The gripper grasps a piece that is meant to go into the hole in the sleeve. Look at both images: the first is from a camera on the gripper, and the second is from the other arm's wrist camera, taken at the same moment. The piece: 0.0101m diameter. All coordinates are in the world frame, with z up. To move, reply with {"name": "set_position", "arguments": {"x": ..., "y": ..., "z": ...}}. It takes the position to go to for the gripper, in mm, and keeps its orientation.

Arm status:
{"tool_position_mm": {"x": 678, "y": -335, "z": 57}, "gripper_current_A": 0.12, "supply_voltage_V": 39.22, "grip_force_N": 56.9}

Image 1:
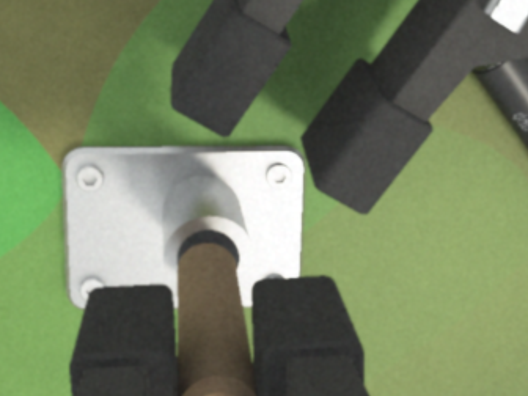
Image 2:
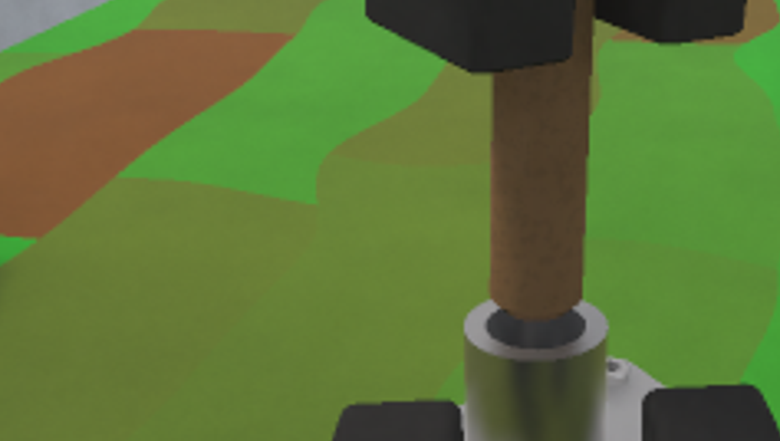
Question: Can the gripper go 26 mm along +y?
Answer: {"name": "set_position", "arguments": {"x": 678, "y": -309, "z": 57}}
